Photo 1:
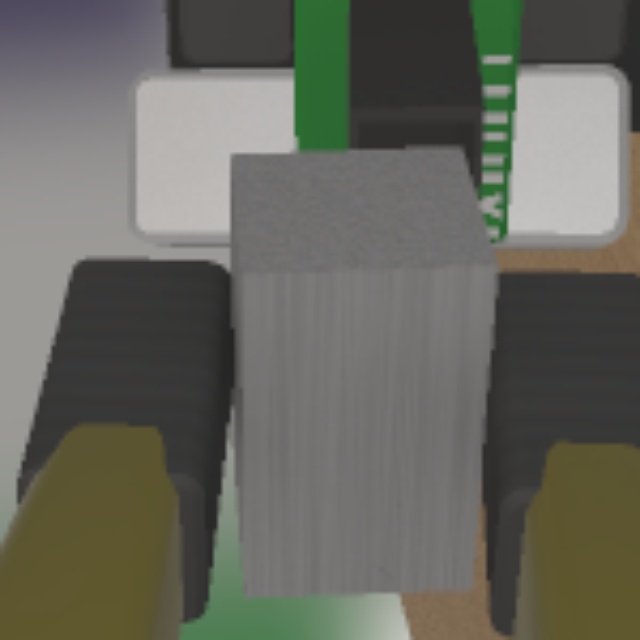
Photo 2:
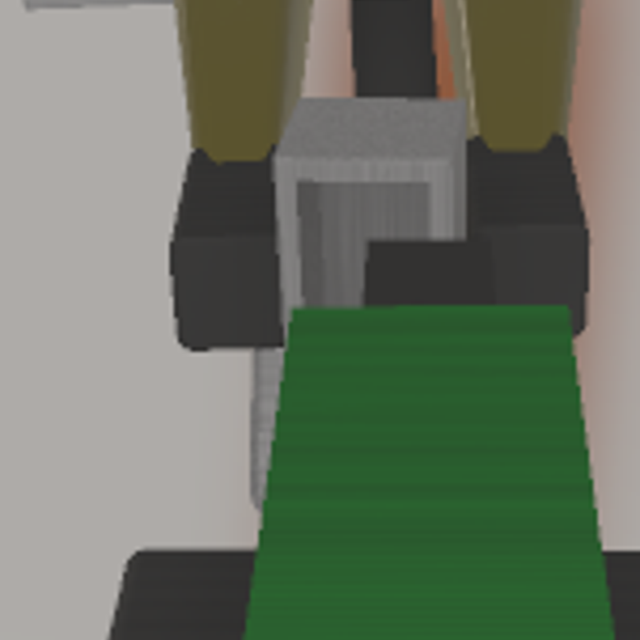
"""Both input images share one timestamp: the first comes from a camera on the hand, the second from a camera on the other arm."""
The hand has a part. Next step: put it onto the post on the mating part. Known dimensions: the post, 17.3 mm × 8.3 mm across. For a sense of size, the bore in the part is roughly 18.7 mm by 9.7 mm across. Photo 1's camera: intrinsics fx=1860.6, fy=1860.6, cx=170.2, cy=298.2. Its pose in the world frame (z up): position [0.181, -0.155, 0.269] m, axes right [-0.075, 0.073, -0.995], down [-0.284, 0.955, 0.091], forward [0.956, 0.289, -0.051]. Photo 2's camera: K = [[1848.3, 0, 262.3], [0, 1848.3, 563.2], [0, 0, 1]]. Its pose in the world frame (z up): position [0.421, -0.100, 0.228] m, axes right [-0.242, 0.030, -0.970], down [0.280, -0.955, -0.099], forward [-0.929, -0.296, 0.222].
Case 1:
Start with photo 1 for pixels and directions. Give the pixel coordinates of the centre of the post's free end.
(413, 226)
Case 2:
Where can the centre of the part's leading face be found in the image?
(340, 310)
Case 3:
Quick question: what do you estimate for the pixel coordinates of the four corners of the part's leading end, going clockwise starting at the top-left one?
(229, 152), (460, 143), (440, 451), (233, 459)
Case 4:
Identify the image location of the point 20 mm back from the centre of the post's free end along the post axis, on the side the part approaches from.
(426, 416)
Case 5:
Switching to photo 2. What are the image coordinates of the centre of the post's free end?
(428, 355)
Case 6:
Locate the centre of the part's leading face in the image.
(365, 299)
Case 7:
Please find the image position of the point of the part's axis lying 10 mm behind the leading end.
(381, 244)
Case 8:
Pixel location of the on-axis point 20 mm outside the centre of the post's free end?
(429, 236)
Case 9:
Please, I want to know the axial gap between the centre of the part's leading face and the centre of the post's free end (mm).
11
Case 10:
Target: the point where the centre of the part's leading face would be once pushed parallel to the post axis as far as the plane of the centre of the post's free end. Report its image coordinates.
(360, 370)
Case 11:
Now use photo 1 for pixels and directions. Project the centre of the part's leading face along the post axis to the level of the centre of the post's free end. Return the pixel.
(340, 210)
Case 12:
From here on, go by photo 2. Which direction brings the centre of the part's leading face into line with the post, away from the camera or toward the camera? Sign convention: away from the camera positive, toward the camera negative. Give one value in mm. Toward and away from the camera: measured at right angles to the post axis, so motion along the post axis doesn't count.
-1
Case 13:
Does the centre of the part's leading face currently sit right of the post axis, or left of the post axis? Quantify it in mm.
5 mm left
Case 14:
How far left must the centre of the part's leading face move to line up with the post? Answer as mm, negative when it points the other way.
-5
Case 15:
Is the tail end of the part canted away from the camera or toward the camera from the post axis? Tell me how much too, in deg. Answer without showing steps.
0 degrees
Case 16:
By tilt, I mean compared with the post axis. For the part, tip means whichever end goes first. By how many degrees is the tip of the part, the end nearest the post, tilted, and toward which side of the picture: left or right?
5° to the left
